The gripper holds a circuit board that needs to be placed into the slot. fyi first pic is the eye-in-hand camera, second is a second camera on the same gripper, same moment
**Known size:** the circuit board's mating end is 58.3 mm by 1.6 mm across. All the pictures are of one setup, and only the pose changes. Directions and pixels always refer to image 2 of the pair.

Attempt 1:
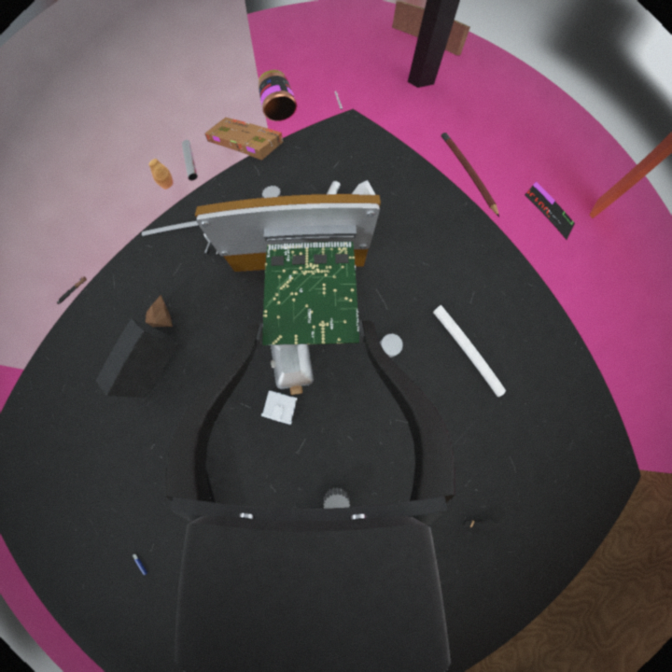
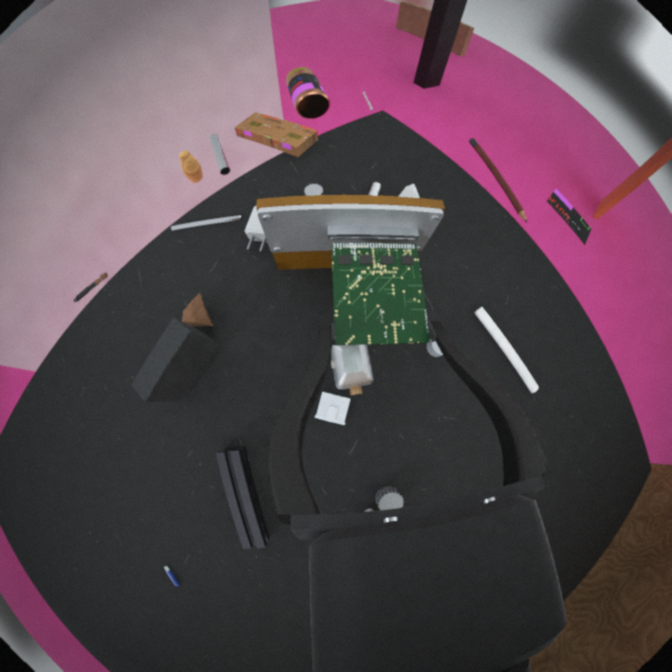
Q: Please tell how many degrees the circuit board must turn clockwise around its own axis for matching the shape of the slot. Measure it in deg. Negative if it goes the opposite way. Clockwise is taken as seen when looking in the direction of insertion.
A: 0
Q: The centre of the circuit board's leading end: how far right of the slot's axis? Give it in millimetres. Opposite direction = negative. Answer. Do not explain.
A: 0.0
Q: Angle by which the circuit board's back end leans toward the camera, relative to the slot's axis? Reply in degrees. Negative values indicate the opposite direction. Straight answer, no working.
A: 0
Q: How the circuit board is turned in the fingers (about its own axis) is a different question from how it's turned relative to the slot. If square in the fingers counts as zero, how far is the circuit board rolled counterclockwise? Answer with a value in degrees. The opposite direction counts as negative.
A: 0
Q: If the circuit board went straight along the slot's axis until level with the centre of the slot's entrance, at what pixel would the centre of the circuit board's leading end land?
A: (374, 236)
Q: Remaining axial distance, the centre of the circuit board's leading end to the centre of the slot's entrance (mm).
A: 5.3 mm

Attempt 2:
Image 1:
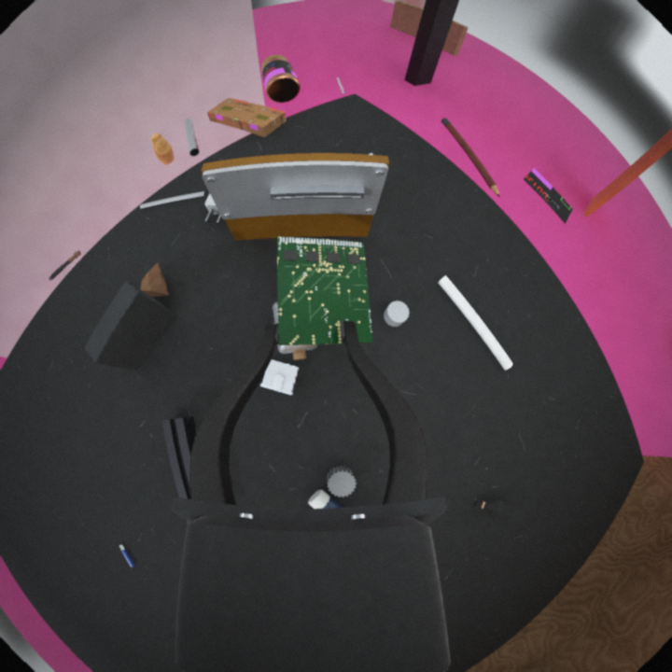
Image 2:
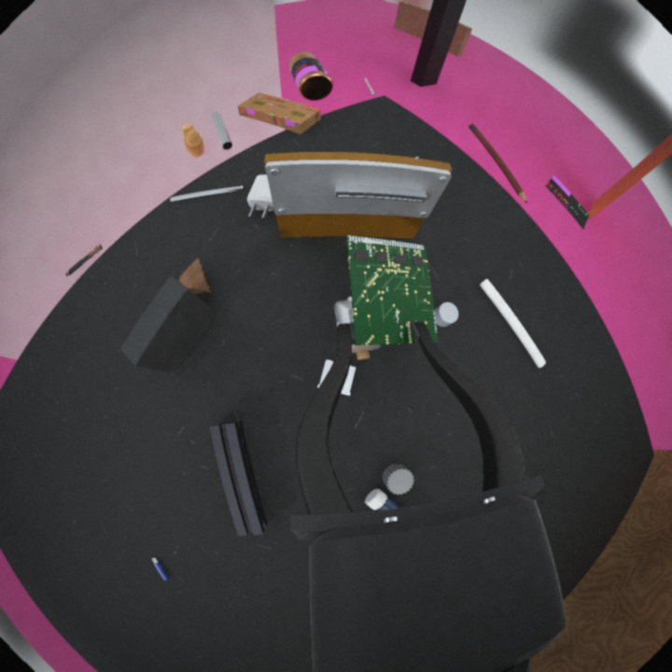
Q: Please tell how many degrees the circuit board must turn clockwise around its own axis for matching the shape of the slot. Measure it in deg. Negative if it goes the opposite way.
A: -14
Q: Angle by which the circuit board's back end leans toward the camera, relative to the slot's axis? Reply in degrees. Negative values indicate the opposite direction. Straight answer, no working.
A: -5
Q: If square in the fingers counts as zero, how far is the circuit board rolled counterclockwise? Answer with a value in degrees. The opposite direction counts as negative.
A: -15
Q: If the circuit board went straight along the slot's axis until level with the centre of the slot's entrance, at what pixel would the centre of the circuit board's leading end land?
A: (383, 205)
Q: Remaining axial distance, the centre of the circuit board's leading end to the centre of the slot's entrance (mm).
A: 29.5 mm

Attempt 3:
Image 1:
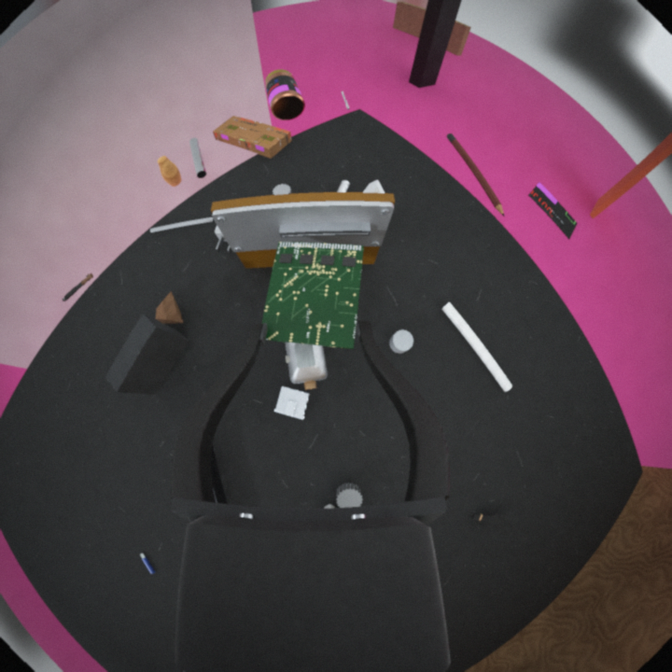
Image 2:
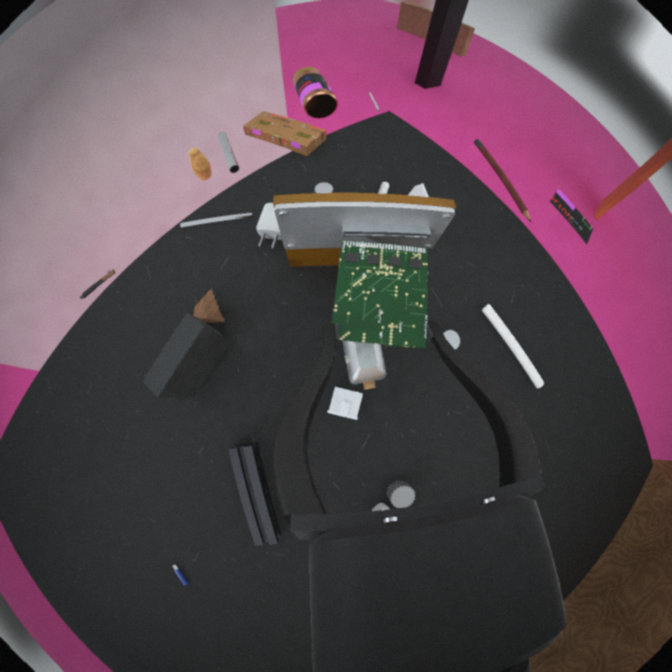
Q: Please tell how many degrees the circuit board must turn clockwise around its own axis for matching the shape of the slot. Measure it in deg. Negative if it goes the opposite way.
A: 7
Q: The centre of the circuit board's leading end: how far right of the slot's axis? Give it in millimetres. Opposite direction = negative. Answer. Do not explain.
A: -2.7
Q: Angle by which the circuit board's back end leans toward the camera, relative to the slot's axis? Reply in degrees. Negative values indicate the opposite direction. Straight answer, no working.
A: 2
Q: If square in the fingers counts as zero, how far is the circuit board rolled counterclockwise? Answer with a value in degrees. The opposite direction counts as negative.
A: 7
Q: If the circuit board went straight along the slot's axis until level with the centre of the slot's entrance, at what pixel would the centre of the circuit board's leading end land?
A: (383, 232)
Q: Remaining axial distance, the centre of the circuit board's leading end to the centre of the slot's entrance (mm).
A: 9.6 mm
